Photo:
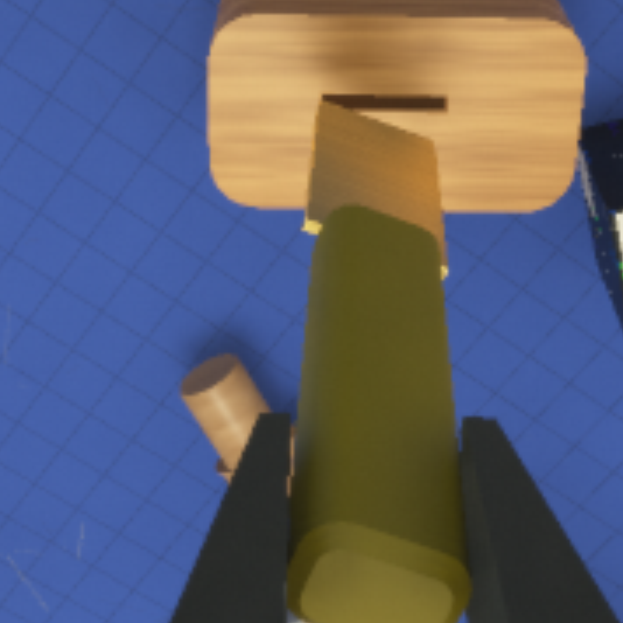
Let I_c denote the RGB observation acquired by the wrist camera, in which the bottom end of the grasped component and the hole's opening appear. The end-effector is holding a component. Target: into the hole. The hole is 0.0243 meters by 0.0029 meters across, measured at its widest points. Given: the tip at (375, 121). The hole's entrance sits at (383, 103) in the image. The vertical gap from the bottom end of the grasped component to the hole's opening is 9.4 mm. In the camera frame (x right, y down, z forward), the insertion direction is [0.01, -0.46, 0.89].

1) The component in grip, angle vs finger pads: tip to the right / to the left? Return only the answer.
Right
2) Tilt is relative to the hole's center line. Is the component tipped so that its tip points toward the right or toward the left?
Its tip points toward the right.
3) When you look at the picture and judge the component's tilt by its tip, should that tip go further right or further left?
The tip should go further left.
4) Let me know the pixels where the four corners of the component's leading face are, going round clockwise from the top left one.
(320, 99), (432, 139), (430, 144), (318, 103)
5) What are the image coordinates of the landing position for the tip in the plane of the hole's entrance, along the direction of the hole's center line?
(373, 105)
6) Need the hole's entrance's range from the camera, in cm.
29.9 cm
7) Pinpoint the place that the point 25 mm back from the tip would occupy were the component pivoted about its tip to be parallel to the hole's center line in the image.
(380, 169)
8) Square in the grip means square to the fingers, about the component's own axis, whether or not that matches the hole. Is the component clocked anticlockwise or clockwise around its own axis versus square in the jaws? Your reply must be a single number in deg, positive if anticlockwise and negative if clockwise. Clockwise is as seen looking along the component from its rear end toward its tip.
-19
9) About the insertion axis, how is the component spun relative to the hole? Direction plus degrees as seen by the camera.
CW 19°
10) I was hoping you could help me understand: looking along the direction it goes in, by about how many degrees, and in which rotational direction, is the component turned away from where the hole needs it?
19° clockwise
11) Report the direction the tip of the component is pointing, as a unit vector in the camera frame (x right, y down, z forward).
[0.05, -0.45, 0.89]
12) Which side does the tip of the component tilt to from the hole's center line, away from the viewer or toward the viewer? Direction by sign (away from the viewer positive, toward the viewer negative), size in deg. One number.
1
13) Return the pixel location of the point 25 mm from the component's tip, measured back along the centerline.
(375, 169)
